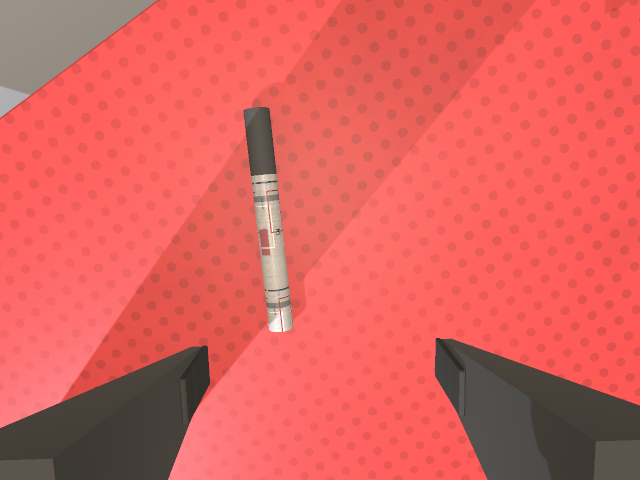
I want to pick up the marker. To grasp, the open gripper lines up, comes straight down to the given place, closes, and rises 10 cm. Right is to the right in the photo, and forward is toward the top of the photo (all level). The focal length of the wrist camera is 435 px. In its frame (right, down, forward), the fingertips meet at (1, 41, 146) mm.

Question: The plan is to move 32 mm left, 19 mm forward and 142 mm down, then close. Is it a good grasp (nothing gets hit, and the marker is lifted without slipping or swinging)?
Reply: Yes
